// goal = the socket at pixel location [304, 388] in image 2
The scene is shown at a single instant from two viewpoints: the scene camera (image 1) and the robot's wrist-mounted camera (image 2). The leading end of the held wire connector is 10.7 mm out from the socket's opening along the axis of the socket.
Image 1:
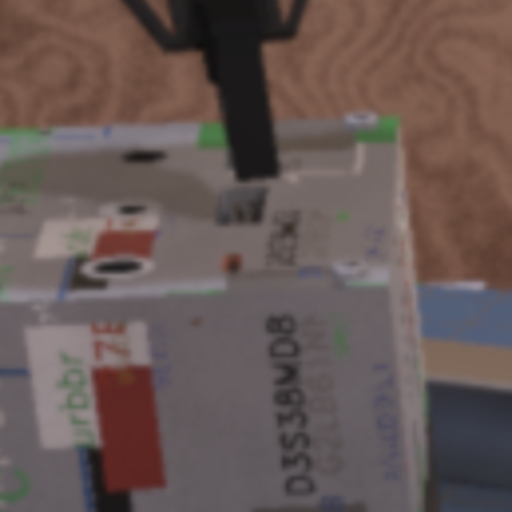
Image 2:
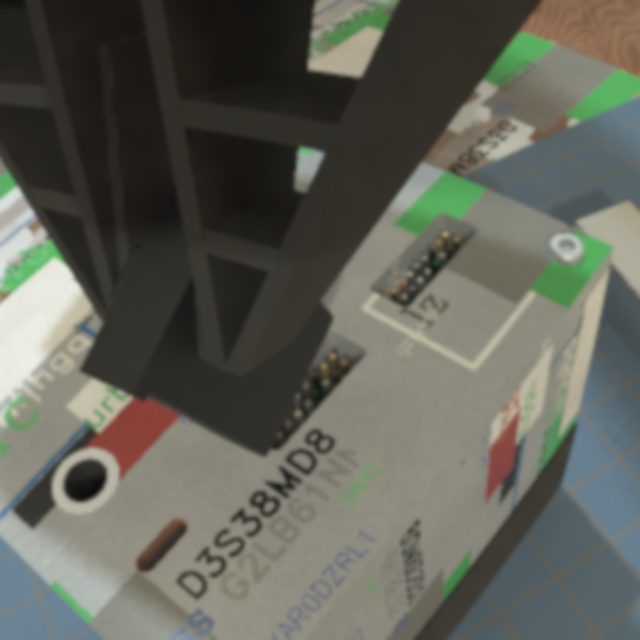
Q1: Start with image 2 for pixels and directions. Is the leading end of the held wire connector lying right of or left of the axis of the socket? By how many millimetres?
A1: Left, 2.6 mm
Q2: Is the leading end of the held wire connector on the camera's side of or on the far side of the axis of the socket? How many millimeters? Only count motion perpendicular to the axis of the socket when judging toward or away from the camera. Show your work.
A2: Image 2: lower end at (280, 378), socket at (304, 388)
Image 1: lower end at (250, 144), socket at (241, 205)
Let g be the gap along the axis, d the offset away from image 2's camera, and s the offset to the right in image 2
s ≈ -2.6 mm
In image 2 it looks 2.0 mm out along the axis: 0.58 g + 0.81 d + 0.02 s = 2.0
In image 1 it looks 8.8 mm out along the axis: 0.96 g + 0.18 d + 0.22 s = 8.8
Solving: g = 10.7 mm, d = -5.1 mm
Answer: Camera's side, 5.1 mm
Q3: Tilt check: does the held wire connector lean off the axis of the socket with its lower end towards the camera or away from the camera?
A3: Away
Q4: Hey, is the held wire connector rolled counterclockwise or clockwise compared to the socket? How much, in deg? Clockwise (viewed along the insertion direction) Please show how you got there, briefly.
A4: Across its lower end, its midline runs from (245, 449) to (314, 308)
Matched to the socket, that would run from (236, 444) to (323, 312)
So it's rolled about 8° counterclockwise
Answer: Counterclockwise, 8°
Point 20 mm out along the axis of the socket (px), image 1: (225, 74)
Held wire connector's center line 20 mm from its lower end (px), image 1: (232, 29)
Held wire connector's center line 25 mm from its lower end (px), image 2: (172, 294)
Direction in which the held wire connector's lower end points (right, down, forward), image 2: [0.43, 0.20, 0.88]
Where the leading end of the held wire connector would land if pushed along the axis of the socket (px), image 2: (296, 424)
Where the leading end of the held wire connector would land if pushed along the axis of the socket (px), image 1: (258, 214)
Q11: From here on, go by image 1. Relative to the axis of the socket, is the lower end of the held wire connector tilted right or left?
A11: Right
